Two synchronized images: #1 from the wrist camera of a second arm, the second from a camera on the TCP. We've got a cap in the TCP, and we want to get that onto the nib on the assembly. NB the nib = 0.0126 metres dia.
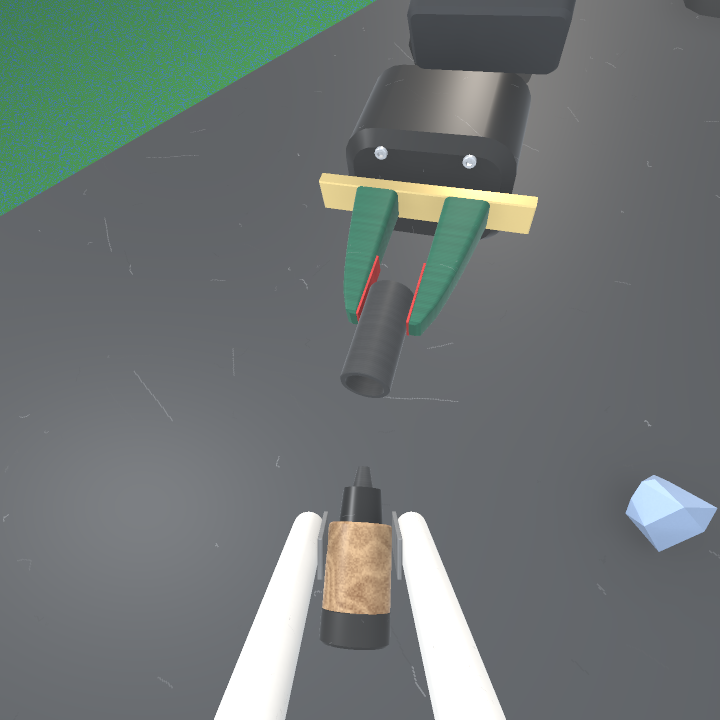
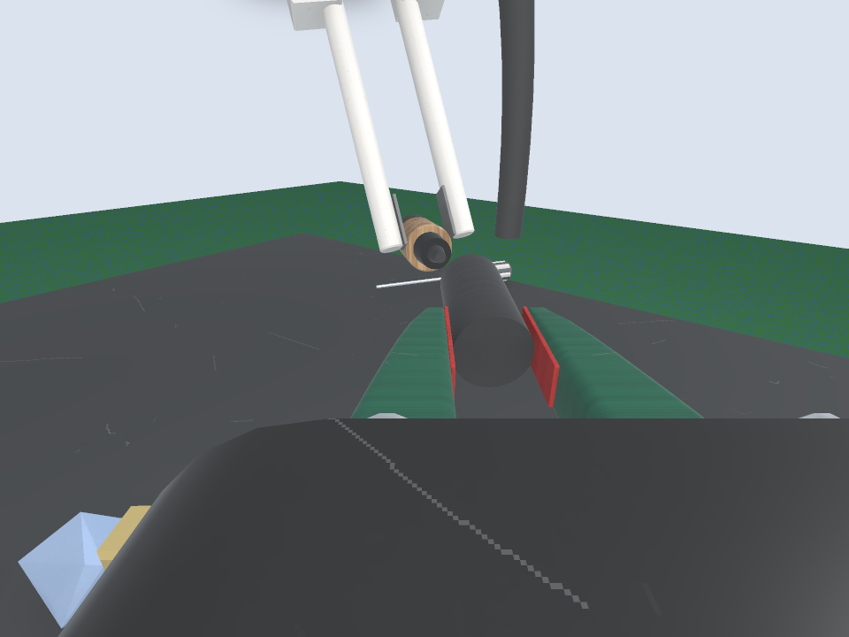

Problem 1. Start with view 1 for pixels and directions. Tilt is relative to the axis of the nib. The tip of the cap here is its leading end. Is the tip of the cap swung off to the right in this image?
No.
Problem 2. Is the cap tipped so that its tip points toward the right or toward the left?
Its tip points toward the left.
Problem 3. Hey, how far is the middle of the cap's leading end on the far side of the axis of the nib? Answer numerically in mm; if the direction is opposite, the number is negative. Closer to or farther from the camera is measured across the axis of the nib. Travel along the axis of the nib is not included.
1.7
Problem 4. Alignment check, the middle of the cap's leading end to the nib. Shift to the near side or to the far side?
near side
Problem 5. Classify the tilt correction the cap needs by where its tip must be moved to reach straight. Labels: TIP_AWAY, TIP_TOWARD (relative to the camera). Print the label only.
TIP_AWAY
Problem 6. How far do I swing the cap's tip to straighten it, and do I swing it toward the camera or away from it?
5°, away from the camera
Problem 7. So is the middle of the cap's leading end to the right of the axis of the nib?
no
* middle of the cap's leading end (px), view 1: (364, 386)
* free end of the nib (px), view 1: (363, 467)
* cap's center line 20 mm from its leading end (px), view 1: (379, 336)
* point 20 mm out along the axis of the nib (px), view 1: (367, 404)
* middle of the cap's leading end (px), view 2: (469, 282)
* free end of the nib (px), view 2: (440, 257)
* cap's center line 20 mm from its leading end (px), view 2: (480, 313)
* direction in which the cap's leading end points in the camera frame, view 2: [-0.03, -0.46, 0.89]
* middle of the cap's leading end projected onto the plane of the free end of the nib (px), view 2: (444, 261)
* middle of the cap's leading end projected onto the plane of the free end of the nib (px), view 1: (359, 468)
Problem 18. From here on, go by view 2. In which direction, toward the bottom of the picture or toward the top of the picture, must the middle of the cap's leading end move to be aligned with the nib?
up
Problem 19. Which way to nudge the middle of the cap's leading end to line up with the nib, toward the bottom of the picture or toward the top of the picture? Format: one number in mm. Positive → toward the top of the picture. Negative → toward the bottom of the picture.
1.5
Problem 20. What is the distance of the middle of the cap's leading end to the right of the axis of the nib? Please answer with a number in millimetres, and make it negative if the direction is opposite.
1.5
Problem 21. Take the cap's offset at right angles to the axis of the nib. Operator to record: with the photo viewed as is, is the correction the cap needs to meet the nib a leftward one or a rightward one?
Leftward
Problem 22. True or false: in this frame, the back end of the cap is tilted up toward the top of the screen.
False
